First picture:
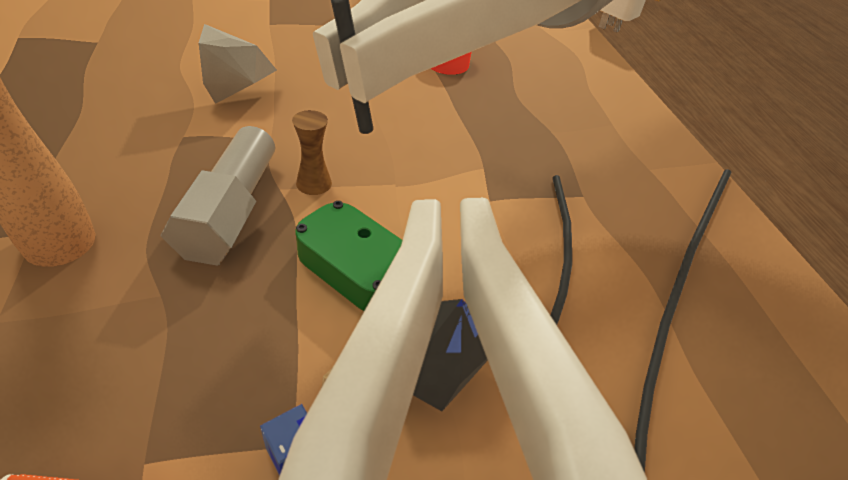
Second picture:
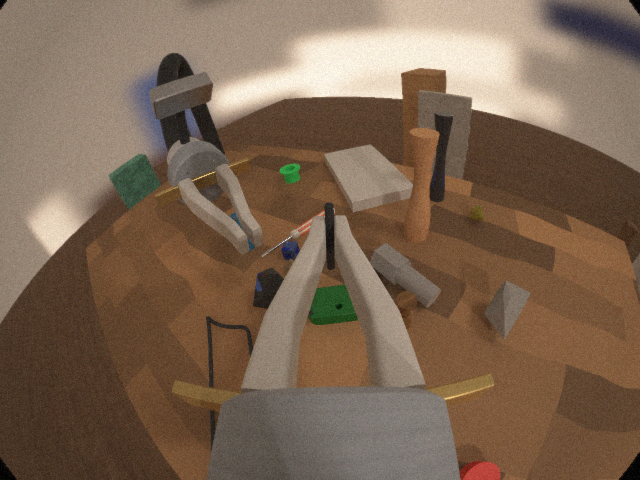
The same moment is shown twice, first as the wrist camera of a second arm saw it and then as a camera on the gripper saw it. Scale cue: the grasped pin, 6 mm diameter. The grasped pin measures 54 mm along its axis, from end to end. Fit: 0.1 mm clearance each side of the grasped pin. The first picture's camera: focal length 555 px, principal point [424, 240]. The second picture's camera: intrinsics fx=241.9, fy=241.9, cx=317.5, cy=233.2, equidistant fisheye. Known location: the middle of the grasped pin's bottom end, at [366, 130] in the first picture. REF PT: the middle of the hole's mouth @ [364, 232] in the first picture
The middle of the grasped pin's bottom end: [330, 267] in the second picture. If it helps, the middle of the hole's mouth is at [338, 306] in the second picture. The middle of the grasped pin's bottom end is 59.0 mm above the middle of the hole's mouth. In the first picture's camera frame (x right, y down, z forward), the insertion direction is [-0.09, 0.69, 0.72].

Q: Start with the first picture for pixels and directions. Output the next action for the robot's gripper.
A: Swing the grasped pin's back end 11 deg right, pivoting on its lower end. Then push it straight in.
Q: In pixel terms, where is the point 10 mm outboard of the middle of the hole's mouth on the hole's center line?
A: [364, 217]
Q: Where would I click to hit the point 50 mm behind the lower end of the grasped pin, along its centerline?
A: [341, 9]
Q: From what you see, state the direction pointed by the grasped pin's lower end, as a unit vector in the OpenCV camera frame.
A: [0.09, 0.67, 0.74]
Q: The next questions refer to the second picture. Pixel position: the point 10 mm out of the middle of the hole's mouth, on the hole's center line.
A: [337, 300]
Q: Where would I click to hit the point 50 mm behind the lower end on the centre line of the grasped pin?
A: [329, 209]
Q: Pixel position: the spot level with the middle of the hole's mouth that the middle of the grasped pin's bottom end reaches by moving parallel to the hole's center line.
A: [338, 305]
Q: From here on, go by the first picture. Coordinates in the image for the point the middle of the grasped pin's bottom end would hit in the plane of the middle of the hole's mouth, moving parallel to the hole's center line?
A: [364, 232]
